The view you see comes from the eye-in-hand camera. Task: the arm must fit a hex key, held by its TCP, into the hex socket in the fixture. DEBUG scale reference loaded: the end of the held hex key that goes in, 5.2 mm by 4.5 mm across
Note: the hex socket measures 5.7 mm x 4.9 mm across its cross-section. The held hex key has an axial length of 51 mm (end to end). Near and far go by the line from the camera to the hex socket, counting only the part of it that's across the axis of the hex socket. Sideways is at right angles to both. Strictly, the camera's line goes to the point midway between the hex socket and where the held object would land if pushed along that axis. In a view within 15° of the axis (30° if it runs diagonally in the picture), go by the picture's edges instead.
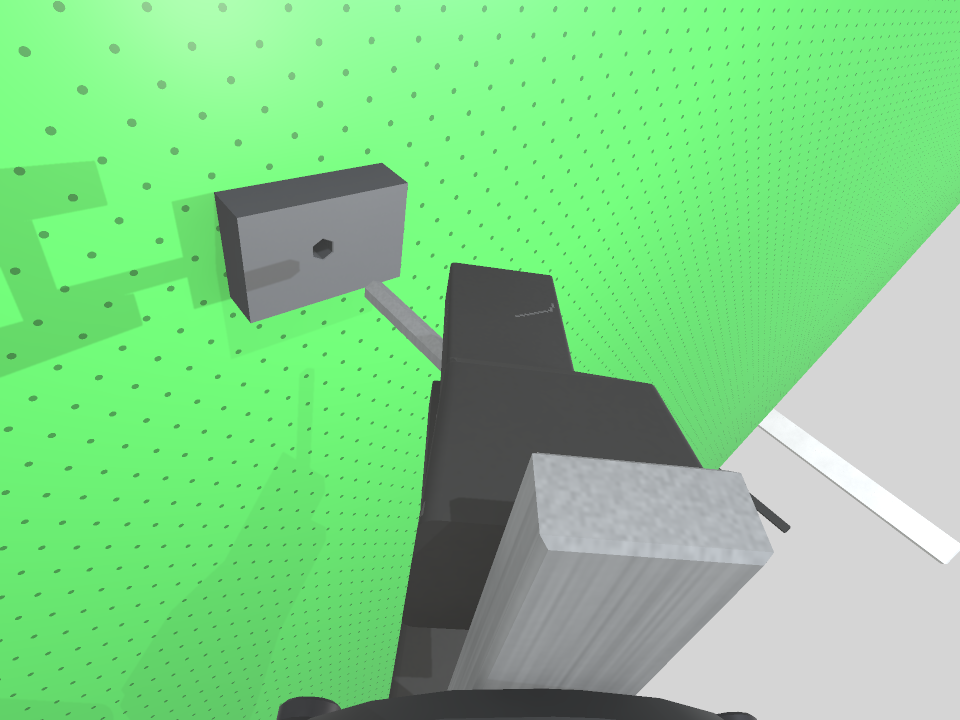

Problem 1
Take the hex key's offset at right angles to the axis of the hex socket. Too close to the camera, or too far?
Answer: Too far.
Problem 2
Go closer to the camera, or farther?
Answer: Closer.
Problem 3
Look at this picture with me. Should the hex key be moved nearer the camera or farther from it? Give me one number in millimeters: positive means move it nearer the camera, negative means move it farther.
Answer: +4 mm
